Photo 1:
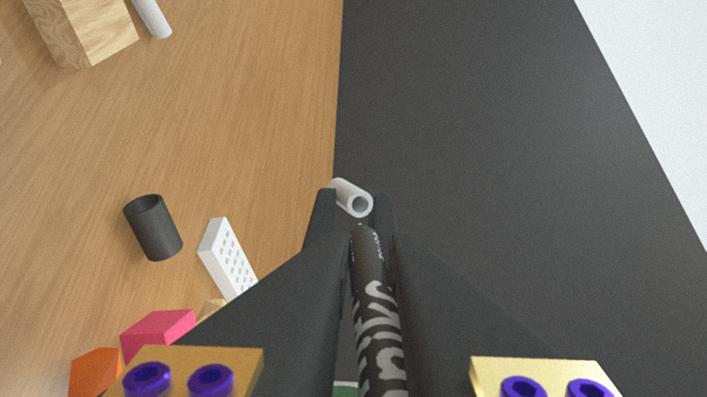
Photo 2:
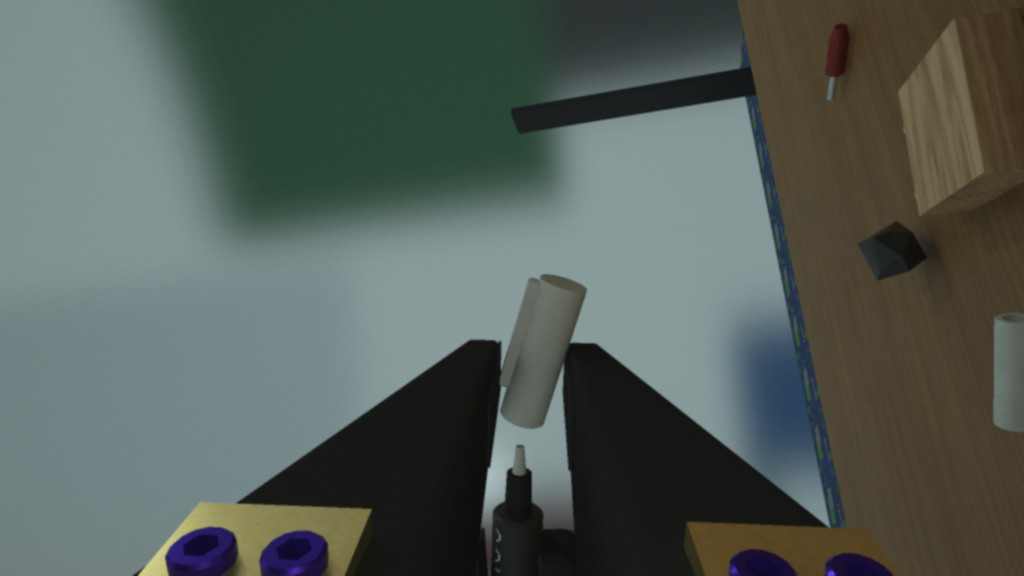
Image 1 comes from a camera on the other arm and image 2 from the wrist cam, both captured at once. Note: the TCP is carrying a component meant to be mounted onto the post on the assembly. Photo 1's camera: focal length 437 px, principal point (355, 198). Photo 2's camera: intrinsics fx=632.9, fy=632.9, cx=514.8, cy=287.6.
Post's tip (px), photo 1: (359, 225)
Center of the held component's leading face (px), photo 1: (360, 204)
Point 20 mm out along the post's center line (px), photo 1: (356, 209)
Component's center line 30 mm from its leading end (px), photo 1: (339, 190)
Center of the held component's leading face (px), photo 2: (521, 417)
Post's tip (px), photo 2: (520, 446)
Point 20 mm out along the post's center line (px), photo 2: (523, 360)
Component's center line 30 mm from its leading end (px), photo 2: (558, 300)
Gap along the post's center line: 4.1 mm
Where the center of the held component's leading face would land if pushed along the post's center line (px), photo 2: (521, 433)
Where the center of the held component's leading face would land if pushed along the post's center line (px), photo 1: (360, 207)
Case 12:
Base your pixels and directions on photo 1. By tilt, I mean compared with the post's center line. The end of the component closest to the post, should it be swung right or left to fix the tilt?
It should be swung left.
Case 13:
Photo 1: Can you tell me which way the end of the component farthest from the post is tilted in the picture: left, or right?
Left
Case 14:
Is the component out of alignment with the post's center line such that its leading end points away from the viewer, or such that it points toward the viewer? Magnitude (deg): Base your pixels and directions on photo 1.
Toward, 2°
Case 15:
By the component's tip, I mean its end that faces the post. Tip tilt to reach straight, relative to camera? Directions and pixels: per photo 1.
2° away from the camera.
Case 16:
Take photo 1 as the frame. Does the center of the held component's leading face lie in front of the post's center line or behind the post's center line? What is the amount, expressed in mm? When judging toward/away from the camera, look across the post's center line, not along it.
In front, 7.3 mm
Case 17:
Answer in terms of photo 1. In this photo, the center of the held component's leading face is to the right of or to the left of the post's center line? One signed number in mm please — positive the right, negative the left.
1.8
